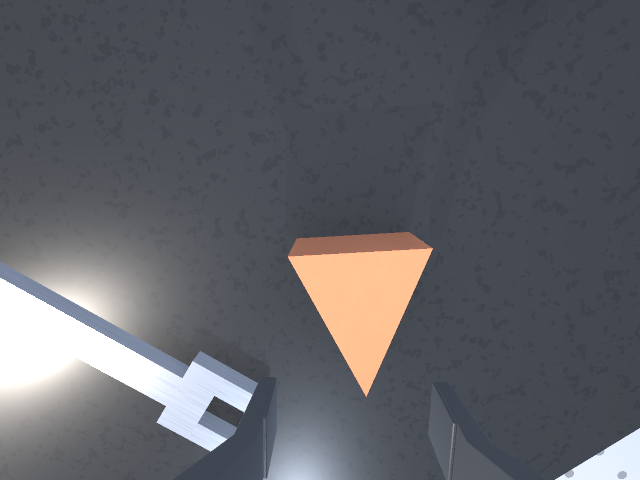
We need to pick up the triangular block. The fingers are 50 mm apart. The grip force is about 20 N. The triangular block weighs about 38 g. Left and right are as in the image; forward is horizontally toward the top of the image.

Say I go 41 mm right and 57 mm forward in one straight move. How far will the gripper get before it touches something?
All the way
